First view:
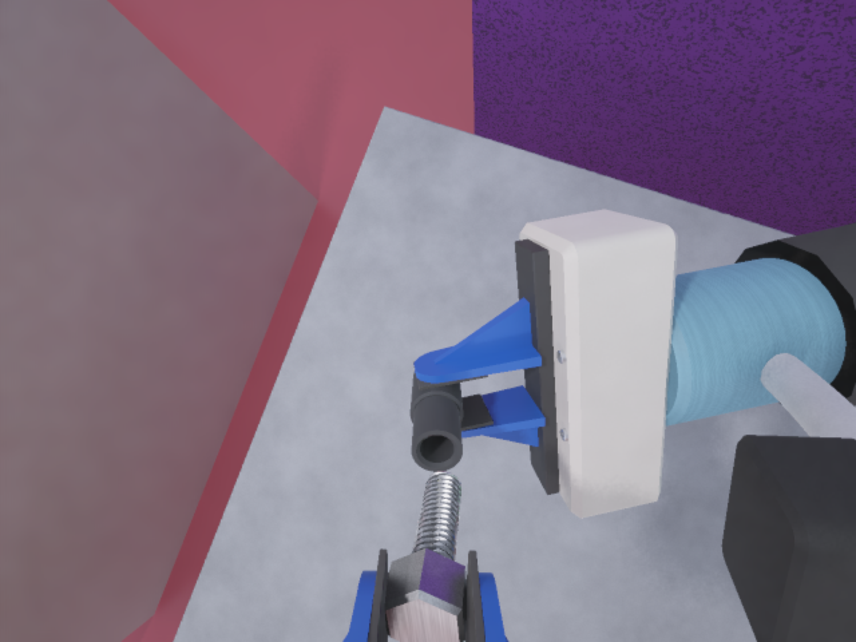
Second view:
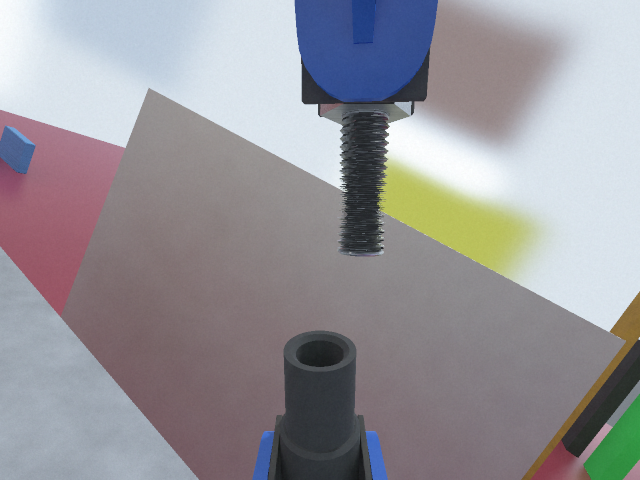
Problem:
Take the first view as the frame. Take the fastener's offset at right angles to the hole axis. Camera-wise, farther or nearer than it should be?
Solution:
Nearer

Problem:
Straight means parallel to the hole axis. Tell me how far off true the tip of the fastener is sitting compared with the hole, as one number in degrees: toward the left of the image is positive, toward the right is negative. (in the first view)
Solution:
-7°

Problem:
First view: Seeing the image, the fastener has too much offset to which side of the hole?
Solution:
The right

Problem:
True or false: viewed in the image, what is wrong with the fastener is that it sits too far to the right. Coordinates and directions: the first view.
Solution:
True
